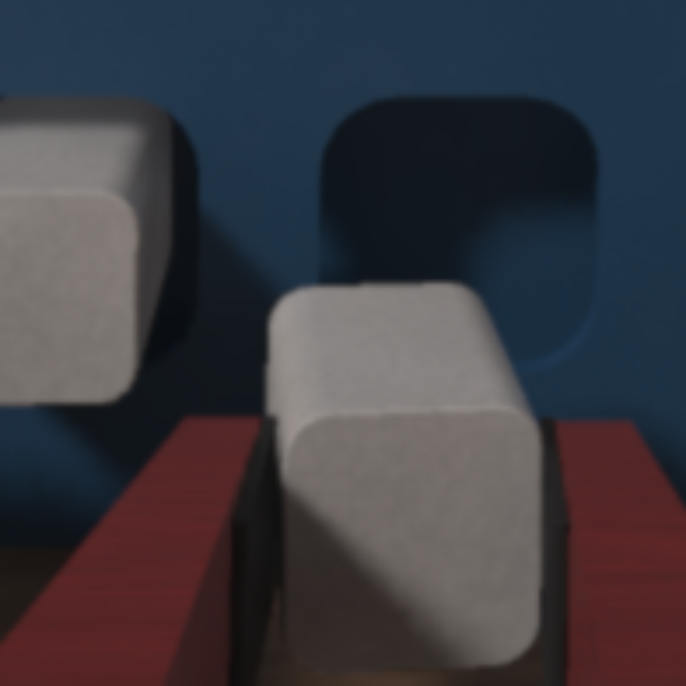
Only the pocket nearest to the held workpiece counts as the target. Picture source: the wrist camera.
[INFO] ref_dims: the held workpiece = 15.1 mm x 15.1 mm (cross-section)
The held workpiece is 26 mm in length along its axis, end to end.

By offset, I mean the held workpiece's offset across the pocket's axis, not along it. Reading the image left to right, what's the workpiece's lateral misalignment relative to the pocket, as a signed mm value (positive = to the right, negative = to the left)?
-6.5 mm
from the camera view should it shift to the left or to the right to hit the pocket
to the right
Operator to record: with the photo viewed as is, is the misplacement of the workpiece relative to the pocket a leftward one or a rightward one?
Leftward
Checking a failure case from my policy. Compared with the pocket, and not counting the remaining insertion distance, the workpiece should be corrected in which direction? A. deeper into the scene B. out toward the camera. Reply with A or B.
B
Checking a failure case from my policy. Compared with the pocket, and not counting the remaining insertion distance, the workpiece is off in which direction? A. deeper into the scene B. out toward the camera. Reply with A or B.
A
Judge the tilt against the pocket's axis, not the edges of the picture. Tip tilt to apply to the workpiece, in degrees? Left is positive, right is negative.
-4°
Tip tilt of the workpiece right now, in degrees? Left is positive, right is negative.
+4°
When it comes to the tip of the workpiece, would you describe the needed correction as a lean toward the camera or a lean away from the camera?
Toward
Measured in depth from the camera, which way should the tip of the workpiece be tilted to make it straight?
Toward the camera
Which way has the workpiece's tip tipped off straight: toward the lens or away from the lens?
Away from the lens, by 3°.
